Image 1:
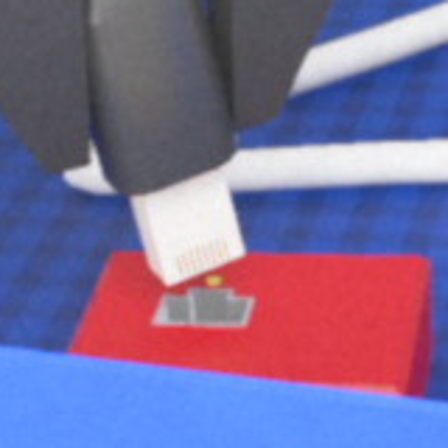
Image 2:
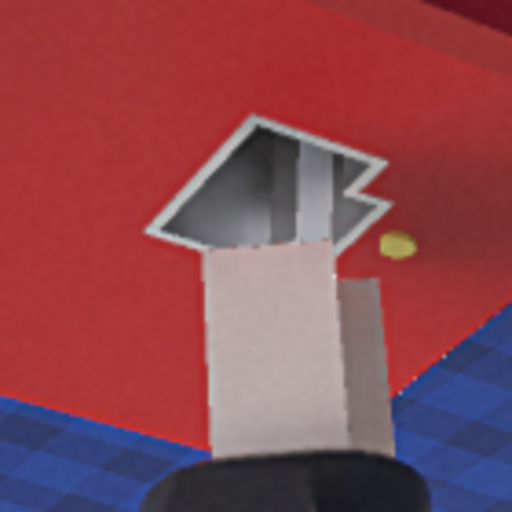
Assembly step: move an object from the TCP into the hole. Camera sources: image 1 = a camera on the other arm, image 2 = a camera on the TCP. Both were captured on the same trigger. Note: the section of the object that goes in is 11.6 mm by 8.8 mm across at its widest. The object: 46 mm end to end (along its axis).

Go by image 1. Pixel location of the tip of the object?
x=197, y=262

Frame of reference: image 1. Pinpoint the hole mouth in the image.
x=203, y=311

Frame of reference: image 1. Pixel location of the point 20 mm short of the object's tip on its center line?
x=162, y=133

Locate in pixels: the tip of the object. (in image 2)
x=276, y=313

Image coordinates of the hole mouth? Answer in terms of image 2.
x=263, y=197

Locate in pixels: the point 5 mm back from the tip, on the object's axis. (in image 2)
x=281, y=388

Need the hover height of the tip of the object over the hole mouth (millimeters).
7

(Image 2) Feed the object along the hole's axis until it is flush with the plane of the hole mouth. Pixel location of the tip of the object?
x=280, y=197

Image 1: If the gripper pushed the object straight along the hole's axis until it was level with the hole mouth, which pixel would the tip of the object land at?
x=201, y=308

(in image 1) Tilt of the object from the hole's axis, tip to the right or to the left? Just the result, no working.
Right

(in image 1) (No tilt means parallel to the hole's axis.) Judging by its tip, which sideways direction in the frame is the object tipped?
Right

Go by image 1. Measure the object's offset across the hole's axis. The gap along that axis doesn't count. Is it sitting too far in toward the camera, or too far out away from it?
Too far out away from it

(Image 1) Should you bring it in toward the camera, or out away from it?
In toward the camera

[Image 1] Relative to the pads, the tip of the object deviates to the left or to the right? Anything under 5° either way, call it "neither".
Right

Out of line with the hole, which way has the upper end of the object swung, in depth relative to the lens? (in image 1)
Away from the lens

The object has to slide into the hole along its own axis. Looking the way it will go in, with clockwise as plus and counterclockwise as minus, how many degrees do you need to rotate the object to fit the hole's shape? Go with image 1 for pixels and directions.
+32.3°

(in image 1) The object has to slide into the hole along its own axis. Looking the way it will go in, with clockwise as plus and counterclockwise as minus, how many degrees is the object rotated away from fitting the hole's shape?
-32.3°
